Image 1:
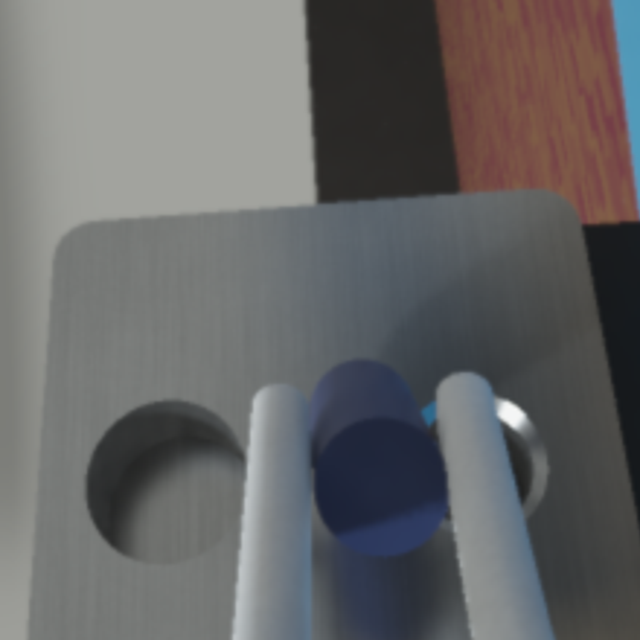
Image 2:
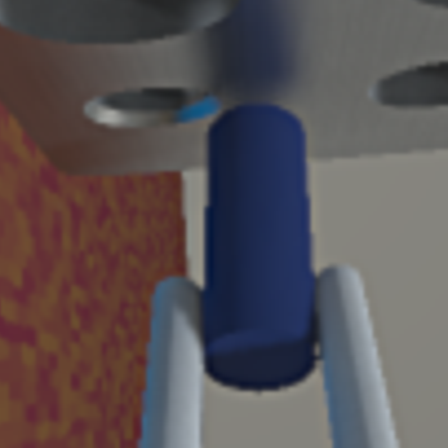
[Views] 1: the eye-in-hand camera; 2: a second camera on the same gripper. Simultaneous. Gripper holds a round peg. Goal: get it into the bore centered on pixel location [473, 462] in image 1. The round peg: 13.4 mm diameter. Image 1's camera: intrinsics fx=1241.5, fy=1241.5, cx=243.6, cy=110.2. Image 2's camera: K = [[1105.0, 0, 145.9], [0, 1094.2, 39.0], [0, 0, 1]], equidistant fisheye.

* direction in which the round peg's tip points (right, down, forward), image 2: [0.06, -0.65, 0.76]

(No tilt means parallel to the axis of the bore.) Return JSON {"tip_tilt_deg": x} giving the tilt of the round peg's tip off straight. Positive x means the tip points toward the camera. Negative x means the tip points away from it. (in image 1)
{"tip_tilt_deg": -30}
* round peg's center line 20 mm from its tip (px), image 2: (258, 251)
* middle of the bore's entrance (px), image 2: (152, 108)
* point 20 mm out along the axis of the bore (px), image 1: (480, 409)
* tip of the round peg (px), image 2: (256, 137)
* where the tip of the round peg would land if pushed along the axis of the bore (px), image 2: (254, 113)

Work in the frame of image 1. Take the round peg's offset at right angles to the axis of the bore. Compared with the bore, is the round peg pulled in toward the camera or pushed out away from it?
Pushed out

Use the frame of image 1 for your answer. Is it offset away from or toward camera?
Away

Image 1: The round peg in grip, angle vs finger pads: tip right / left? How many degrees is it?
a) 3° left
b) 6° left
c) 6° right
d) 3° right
a
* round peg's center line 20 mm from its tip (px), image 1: (371, 448)
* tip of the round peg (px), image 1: (362, 412)

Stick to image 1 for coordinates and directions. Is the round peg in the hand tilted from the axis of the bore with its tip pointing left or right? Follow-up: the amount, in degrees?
left, 6°

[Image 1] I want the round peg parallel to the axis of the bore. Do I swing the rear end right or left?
left
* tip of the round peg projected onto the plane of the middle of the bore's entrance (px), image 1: (363, 421)
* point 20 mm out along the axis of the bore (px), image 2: (159, 257)
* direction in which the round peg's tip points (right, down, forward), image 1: [0.04, 0.04, 1.00]
